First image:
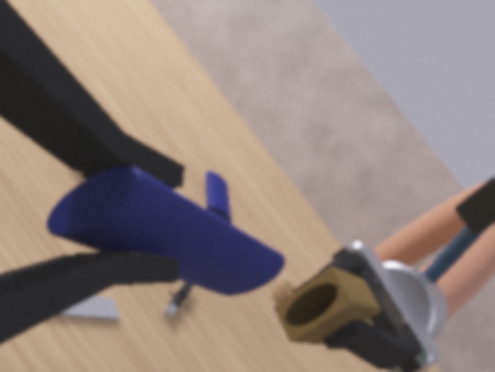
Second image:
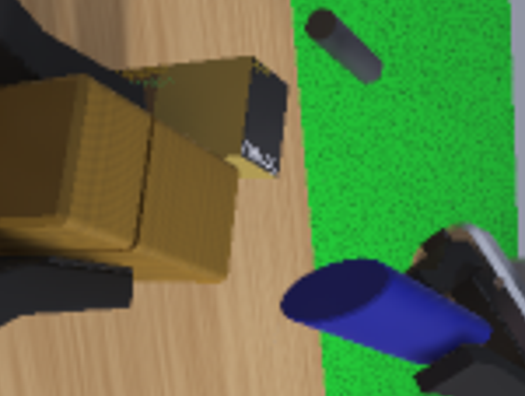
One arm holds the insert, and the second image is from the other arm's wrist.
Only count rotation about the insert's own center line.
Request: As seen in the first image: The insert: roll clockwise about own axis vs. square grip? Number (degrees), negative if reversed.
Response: -18

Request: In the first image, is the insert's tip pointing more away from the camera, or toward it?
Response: away

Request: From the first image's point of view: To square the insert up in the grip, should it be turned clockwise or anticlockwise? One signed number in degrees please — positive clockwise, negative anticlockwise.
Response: 18
